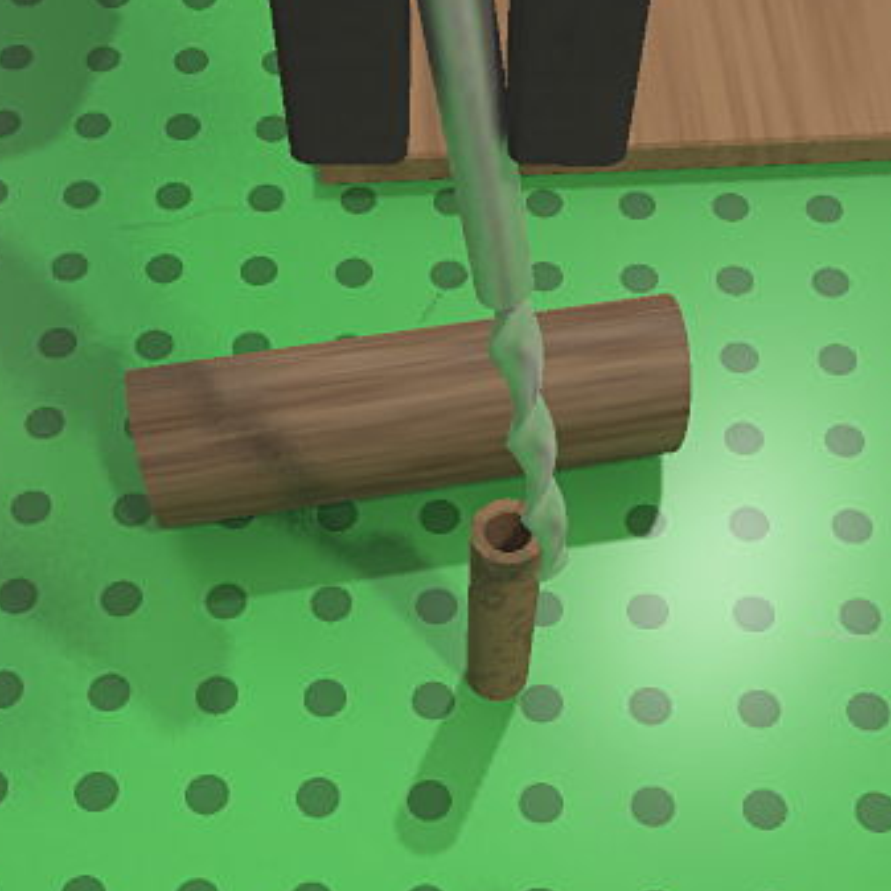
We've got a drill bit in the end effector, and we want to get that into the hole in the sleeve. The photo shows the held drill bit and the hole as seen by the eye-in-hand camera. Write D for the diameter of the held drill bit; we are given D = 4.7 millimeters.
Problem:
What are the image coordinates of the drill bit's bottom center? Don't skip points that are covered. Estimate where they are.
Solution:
[552, 567]

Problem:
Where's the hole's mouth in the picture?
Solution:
[508, 531]

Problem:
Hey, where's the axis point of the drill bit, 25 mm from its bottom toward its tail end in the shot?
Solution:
[526, 412]

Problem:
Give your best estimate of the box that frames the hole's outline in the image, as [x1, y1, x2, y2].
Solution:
[485, 511, 531, 551]

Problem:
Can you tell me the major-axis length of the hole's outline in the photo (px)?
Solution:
47

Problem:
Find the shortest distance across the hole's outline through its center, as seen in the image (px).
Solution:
40

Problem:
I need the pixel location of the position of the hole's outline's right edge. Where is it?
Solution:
[531, 533]

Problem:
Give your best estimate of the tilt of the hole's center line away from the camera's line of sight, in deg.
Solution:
36

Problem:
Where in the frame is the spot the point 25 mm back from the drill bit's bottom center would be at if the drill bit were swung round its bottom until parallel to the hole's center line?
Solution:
[576, 403]

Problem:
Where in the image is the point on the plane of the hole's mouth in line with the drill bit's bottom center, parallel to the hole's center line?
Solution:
[548, 592]

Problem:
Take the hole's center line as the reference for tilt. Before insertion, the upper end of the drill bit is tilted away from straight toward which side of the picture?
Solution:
Left

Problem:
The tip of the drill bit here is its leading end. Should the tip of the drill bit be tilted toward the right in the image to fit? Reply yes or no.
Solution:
no

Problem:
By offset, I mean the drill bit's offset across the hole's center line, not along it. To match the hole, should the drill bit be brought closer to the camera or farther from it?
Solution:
Farther

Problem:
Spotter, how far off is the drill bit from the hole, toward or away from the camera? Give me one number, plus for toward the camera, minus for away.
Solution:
+7.8 mm

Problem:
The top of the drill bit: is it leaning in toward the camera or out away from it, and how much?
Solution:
In toward the camera, 3 degrees

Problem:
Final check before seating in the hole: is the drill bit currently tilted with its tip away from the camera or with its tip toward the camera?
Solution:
It is tilted with its tip 3° away from the camera.
